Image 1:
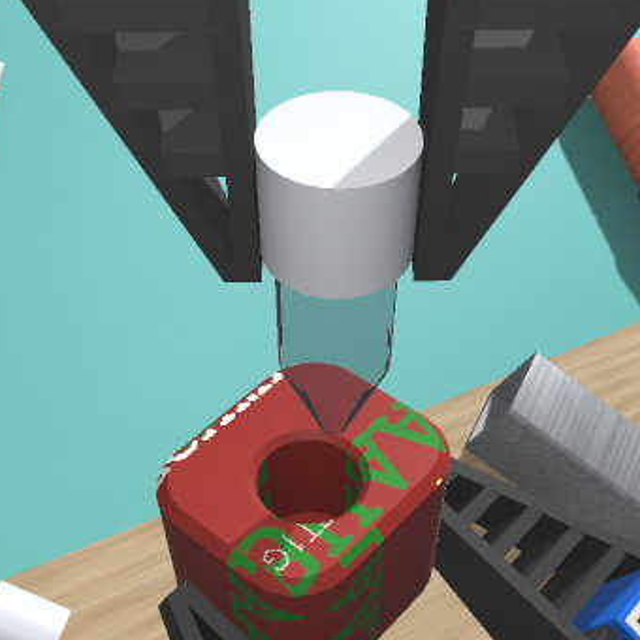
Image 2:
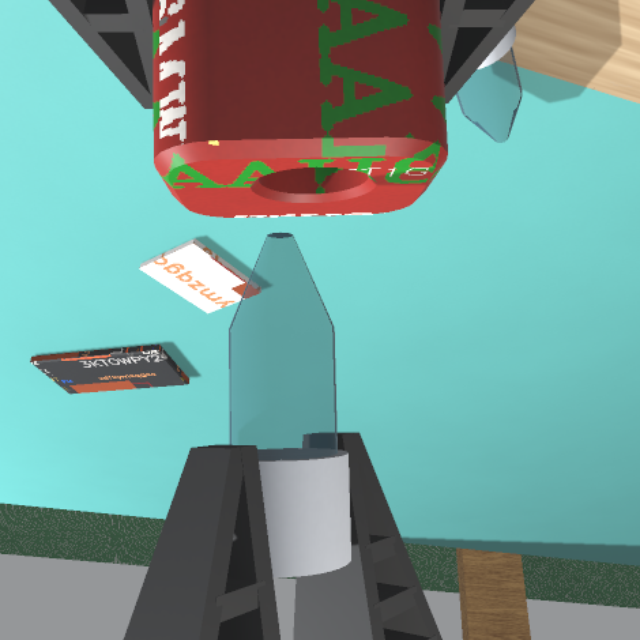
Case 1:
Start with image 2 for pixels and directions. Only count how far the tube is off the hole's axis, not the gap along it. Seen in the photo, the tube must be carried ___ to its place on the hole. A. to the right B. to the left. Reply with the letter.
A
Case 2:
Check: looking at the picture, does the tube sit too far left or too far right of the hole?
Too far left
